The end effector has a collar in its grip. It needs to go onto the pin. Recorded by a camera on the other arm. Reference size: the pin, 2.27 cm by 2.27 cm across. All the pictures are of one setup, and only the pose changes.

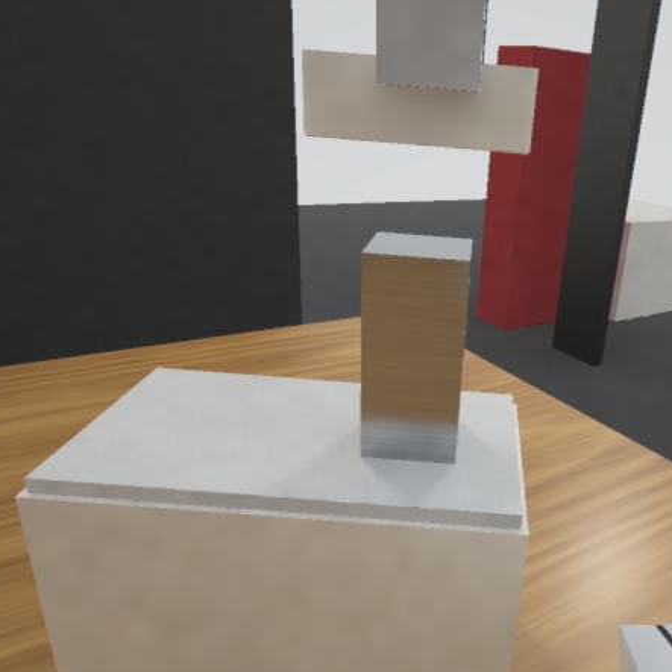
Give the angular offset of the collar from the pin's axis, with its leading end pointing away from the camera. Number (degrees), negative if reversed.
0.0
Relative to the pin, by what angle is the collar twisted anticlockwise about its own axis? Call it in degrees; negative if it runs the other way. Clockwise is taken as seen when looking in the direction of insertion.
0.0
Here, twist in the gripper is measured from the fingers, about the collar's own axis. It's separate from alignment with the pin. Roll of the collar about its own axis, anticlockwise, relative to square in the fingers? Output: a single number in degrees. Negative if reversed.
0.0
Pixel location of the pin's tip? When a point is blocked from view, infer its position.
(420, 245)
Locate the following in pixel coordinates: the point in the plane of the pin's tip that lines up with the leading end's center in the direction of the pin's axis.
(420, 245)
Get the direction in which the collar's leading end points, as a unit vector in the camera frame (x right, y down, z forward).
[-0.07, 0.91, 0.41]
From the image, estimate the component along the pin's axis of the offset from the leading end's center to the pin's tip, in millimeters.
22

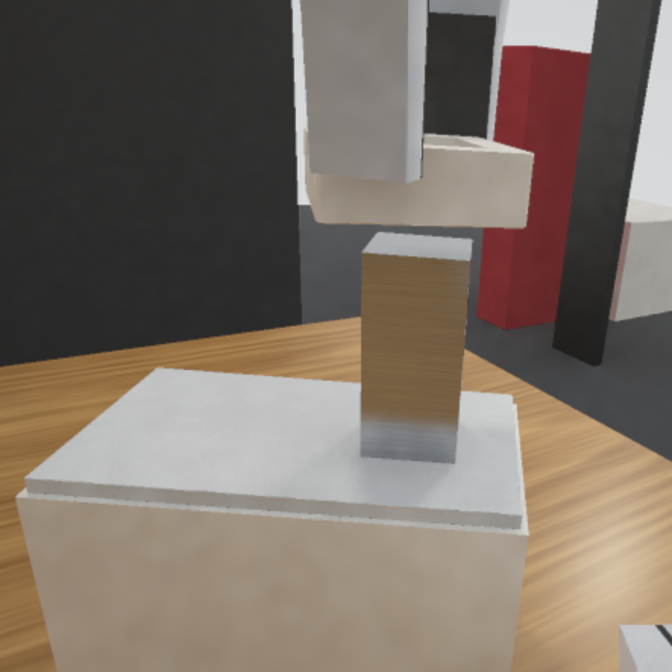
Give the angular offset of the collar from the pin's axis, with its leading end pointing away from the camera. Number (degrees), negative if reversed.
0.0
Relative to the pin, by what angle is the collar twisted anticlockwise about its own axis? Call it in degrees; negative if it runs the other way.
+16.6
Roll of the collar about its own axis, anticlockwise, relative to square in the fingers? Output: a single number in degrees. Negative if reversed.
+28.3
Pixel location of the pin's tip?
(420, 245)
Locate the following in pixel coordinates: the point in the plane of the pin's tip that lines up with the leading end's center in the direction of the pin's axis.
(406, 244)
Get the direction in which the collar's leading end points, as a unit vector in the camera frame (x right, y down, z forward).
[-0.07, 0.91, 0.41]
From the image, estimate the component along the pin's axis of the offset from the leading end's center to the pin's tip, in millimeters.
8

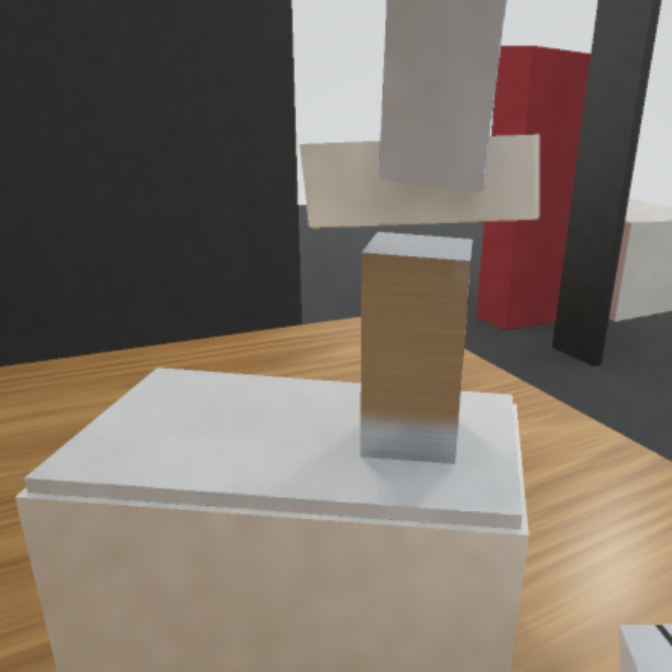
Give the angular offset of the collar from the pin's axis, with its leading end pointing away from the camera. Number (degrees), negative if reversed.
-4.2
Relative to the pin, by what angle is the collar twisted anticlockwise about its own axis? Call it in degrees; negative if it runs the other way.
+1.3
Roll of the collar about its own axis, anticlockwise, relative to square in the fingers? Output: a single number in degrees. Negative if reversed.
+0.4
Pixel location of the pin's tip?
(420, 245)
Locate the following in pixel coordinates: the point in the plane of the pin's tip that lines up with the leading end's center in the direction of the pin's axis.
(427, 254)
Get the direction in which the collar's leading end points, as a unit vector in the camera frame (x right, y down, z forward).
[0.04, 0.94, 0.35]
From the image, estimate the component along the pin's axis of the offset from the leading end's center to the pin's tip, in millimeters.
9

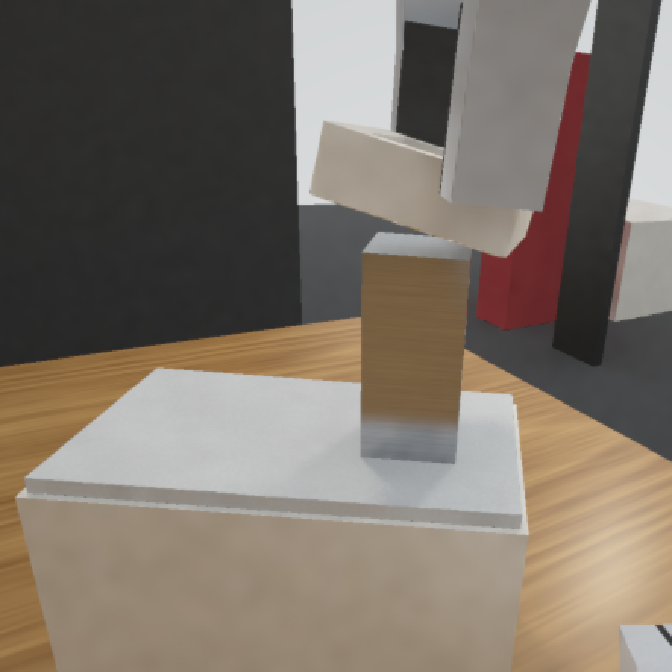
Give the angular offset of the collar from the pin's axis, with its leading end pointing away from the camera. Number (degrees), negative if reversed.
-1.2
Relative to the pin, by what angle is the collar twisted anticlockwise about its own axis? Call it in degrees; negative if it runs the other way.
-9.5
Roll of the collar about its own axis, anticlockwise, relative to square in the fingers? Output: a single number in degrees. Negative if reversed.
-25.7
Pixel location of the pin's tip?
(420, 245)
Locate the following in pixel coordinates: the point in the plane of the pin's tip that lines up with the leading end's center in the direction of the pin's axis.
(427, 242)
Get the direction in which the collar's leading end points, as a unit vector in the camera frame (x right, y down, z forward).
[-0.28, 0.89, 0.36]
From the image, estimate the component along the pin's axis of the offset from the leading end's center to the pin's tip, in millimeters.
6
